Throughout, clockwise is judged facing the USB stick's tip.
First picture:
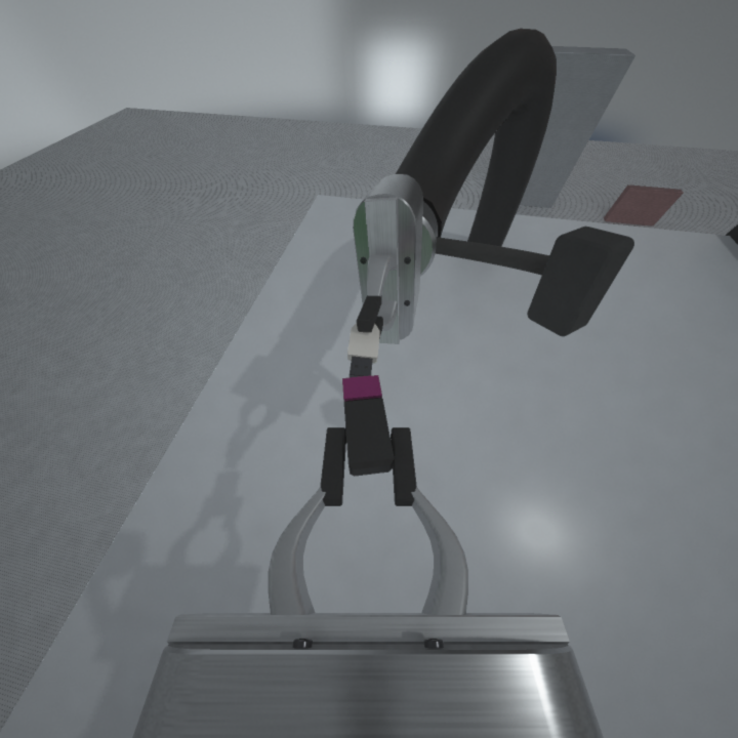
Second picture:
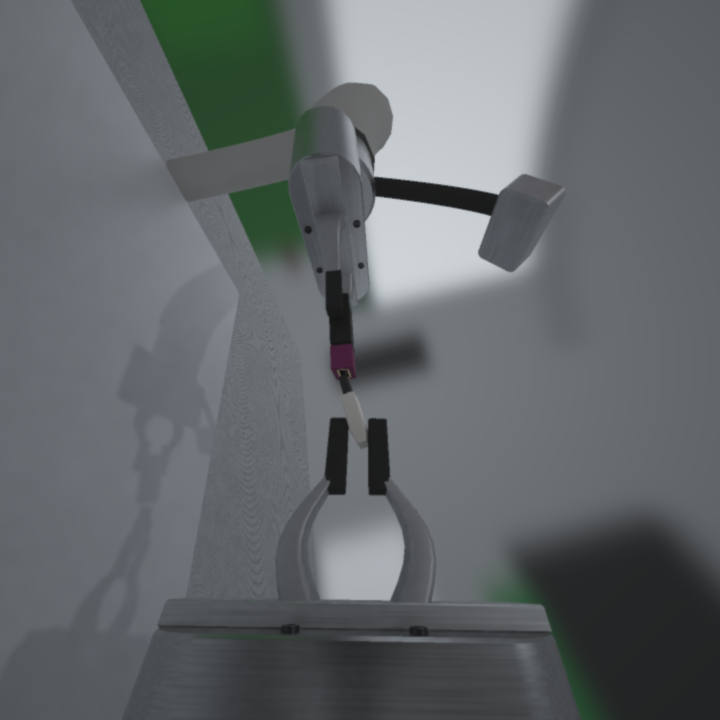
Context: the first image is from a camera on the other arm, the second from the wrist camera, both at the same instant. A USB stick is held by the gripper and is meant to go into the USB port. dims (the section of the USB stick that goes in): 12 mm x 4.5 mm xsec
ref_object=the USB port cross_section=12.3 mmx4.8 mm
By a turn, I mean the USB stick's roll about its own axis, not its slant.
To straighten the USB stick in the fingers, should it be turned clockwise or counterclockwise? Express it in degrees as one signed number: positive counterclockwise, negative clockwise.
11
